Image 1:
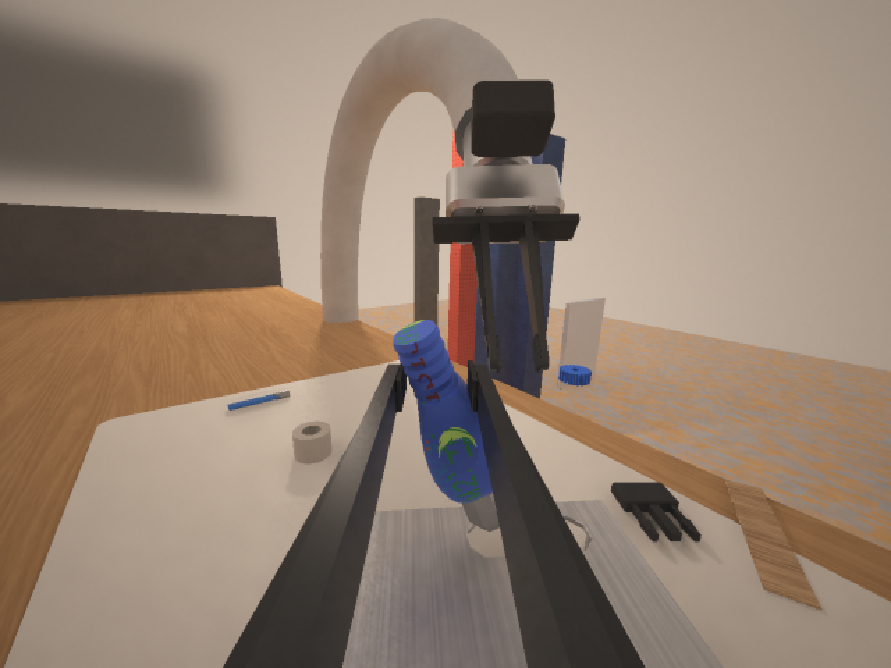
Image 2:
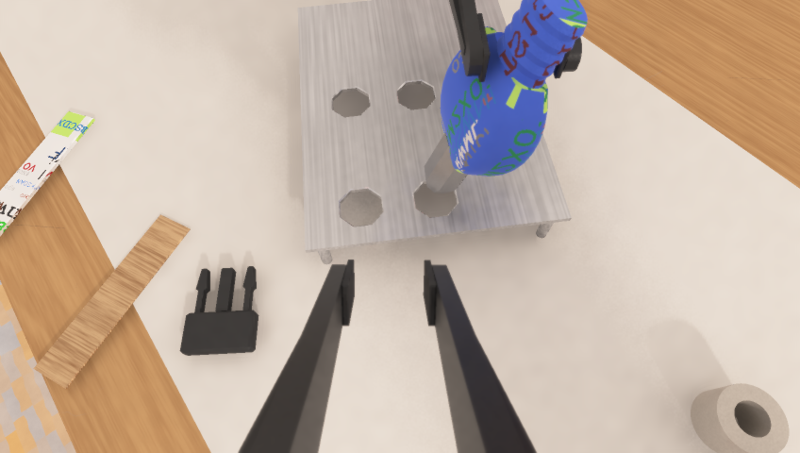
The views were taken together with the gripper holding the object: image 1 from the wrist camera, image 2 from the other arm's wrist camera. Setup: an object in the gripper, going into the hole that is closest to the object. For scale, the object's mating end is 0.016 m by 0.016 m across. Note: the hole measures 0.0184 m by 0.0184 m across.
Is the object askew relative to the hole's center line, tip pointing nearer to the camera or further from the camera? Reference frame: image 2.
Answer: nearer
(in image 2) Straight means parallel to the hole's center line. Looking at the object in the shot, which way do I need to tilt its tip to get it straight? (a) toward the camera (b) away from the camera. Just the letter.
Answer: b
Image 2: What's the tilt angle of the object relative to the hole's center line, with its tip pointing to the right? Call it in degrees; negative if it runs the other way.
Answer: -20
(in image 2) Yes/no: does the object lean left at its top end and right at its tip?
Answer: no
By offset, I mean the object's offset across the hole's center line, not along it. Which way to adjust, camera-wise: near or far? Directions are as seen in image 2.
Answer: Near.
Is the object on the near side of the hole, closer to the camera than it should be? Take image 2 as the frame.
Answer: No
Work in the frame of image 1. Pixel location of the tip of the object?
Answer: (491, 520)
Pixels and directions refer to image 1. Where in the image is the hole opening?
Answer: (490, 536)
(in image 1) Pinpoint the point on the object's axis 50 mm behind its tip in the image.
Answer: (450, 420)
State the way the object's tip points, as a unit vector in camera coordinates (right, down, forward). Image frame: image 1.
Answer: [0.34, 0.89, 0.32]
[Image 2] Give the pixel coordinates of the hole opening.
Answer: (435, 197)
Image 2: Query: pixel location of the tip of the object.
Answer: (436, 183)
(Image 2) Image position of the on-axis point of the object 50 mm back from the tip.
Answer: (496, 97)
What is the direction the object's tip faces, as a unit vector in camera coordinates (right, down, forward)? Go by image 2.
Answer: [-0.34, 0.51, 0.79]
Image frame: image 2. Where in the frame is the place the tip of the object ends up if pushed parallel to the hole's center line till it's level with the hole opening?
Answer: (435, 195)
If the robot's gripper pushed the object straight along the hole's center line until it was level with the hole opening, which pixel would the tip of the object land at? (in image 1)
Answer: (490, 539)
